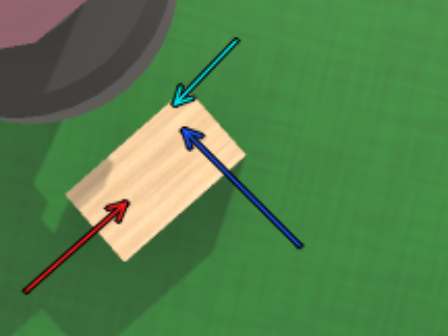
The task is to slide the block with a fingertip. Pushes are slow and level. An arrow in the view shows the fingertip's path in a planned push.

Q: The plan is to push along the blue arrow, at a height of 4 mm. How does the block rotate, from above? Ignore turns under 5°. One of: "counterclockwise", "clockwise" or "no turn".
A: counterclockwise
